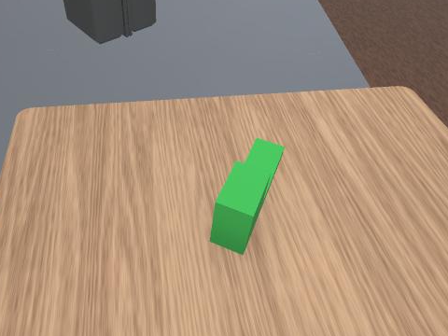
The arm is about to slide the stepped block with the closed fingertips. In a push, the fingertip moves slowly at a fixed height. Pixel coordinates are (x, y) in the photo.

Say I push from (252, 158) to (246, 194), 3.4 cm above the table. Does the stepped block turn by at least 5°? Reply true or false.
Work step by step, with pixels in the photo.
In the photo, it goes mostly down.
The center of mass is at (245, 196). Projected to the push's height, it's at (248, 184).
The push's line passes through the center of mass.
Pushing down, through the center of mass, slides it with almost no turn.
Answer: false
